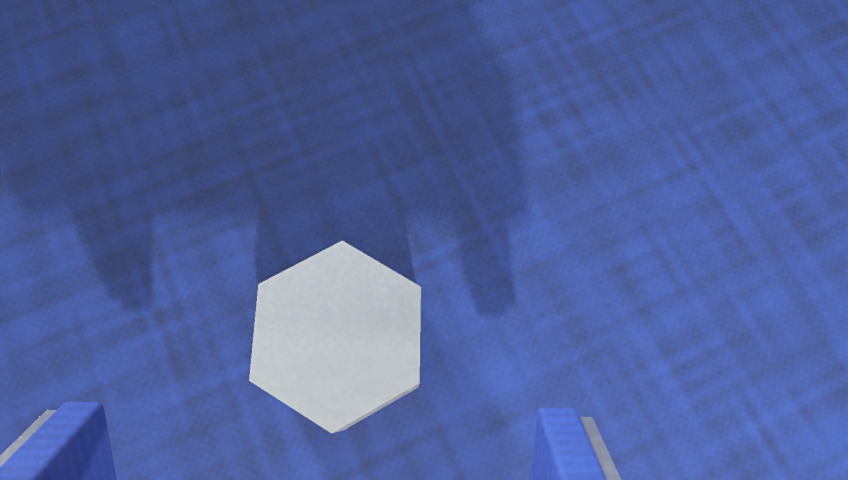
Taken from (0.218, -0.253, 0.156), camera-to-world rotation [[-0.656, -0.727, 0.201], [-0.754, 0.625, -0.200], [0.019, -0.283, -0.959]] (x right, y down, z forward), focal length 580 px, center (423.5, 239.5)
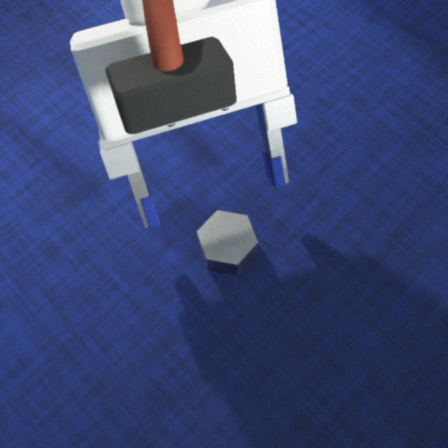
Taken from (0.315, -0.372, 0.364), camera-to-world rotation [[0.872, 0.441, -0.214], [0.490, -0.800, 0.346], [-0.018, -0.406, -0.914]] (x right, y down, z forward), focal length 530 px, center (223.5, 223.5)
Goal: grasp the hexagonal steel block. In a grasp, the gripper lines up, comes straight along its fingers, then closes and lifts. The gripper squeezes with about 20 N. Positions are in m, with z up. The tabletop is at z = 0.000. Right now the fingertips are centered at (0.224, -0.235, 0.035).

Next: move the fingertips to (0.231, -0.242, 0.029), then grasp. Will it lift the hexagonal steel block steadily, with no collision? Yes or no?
No
